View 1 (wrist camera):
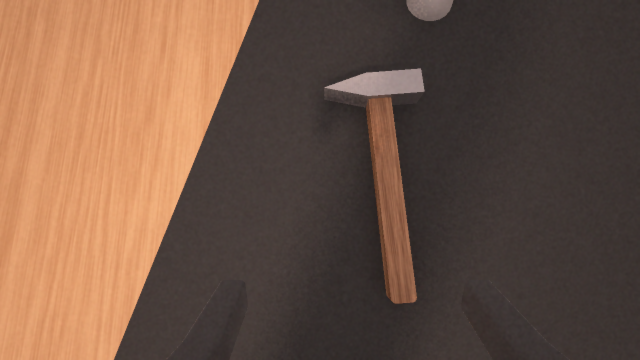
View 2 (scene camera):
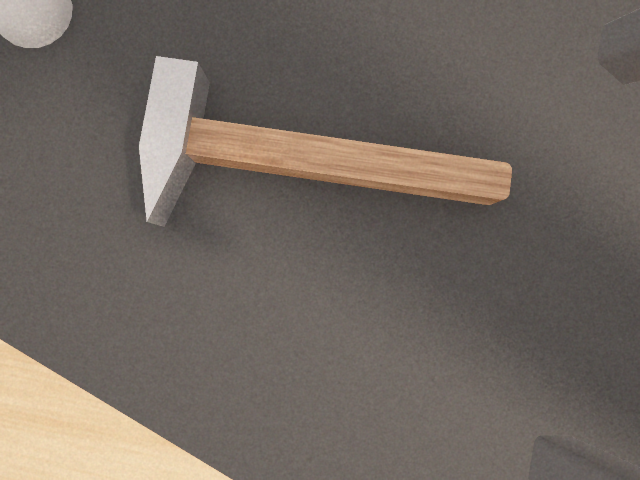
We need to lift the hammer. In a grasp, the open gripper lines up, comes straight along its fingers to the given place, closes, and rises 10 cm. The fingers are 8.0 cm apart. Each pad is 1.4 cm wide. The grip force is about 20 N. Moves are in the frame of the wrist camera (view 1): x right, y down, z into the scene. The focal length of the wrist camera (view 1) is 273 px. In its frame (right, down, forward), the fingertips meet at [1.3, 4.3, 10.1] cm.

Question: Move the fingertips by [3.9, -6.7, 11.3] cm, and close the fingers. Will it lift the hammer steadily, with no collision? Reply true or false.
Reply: false

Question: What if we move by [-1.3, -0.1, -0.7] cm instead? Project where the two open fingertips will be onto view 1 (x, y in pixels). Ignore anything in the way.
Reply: [203, 300] and [434, 300]

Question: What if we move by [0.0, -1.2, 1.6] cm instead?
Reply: [256, 252] and [442, 252]

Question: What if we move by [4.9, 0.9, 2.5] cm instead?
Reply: [366, 291] and [541, 291]

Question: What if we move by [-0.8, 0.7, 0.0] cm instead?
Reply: [224, 314] and [440, 314]
